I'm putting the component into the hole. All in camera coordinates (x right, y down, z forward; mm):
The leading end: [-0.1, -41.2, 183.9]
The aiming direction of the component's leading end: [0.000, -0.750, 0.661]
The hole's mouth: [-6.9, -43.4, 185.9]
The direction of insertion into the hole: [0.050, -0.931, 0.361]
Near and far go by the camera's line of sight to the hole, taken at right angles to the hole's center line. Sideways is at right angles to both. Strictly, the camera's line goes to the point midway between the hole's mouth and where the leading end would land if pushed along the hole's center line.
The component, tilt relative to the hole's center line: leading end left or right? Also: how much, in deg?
left, 2°

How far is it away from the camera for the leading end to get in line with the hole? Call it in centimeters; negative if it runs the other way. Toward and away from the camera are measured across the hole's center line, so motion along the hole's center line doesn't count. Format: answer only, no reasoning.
0.14

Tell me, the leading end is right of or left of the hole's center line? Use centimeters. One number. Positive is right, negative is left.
0.69

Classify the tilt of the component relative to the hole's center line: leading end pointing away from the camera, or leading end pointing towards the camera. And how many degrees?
away, 20°
